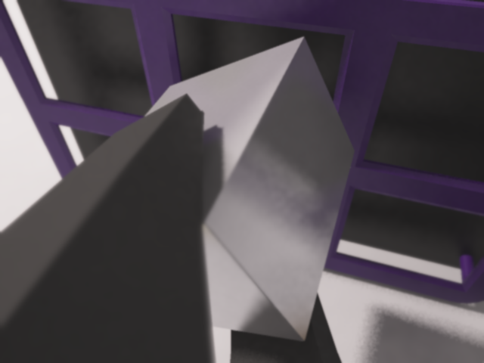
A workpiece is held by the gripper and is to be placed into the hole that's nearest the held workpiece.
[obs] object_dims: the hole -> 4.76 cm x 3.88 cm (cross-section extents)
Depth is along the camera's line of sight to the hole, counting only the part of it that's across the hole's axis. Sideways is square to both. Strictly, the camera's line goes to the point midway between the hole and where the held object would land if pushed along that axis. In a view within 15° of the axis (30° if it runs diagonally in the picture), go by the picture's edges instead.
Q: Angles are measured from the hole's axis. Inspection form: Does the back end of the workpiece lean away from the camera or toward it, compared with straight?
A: The back end leans 4.2° away from the camera.
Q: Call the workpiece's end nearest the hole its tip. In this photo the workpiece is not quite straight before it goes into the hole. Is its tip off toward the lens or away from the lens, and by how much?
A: Toward the lens, 4.2°
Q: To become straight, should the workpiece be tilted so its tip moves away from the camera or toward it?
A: It should be tilted so its tip moves away from the camera.
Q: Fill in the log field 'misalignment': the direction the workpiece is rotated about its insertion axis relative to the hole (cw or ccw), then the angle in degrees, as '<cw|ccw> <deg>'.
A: ccw 29.1
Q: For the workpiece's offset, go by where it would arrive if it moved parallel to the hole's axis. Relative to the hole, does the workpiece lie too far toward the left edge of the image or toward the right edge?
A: It lies too far toward the right edge.
